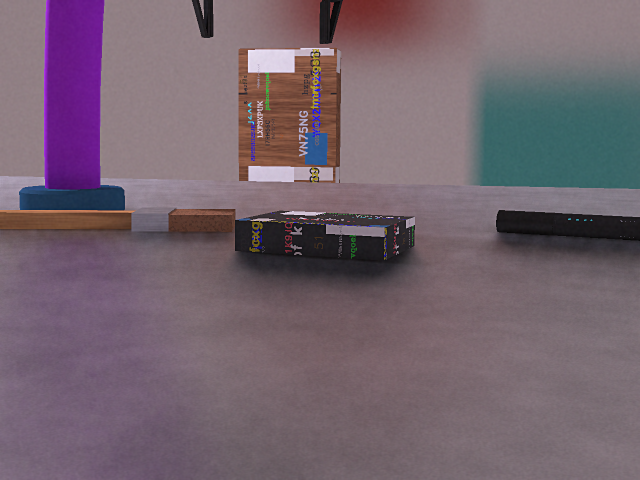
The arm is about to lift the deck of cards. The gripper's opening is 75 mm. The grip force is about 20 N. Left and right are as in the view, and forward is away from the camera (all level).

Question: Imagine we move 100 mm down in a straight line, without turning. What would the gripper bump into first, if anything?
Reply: Nothing
